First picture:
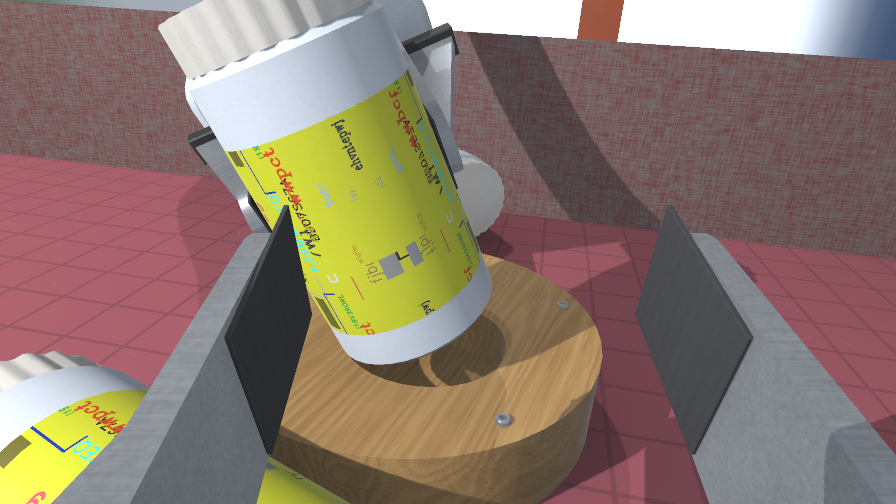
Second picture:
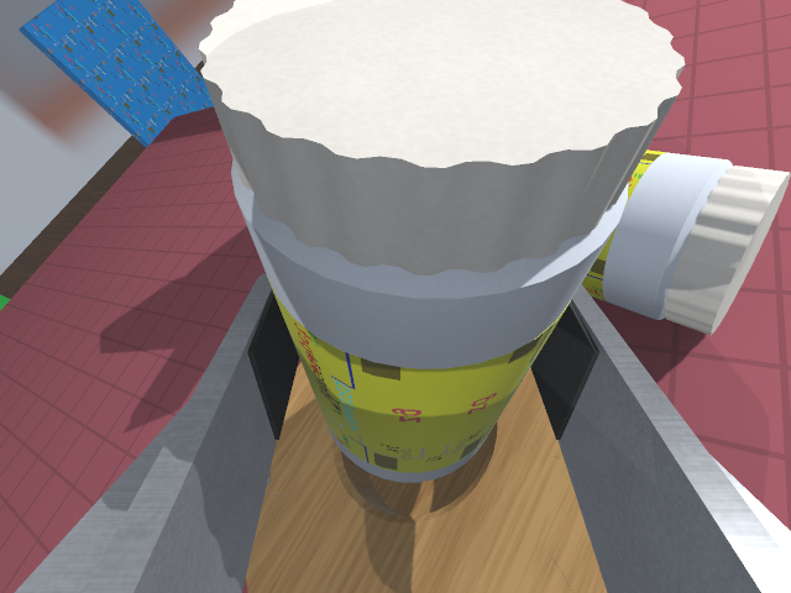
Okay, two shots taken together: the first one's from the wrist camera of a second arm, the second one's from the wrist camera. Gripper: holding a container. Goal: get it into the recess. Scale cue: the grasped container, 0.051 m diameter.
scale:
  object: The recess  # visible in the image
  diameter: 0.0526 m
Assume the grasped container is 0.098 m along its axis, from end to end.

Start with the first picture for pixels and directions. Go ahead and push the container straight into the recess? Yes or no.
No. Swing the container's rear end 24° right and 5° to the far side, pivoting on its leading end. Shift the container 3.9 mm right and 5.5 mm to the far side. Then guide it straight in.
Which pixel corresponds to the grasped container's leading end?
(417, 311)
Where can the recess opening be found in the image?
(428, 333)
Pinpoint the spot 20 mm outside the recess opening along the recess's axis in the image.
(431, 280)
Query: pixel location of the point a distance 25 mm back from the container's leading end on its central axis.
(385, 246)
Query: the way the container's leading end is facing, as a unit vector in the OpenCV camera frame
[0.35, 0.82, 0.45]
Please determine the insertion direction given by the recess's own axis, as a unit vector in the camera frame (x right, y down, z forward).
[-0.06, 0.91, 0.40]
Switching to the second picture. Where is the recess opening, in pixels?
(408, 421)
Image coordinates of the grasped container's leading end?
(408, 392)
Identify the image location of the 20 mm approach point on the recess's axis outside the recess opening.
(381, 400)
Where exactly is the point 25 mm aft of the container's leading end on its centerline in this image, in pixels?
(411, 353)
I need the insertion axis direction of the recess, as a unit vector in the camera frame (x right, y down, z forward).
[0.42, 0.55, 0.73]
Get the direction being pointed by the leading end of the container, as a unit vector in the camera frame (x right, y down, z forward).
[0.00, 0.60, 0.80]
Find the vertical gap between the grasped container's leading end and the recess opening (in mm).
11.7 mm
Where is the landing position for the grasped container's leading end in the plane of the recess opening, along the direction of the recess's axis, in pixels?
(422, 405)
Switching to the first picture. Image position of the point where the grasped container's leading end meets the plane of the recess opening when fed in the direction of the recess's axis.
(416, 342)
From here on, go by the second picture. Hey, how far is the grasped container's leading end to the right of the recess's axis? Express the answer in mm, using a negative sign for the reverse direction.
4.8
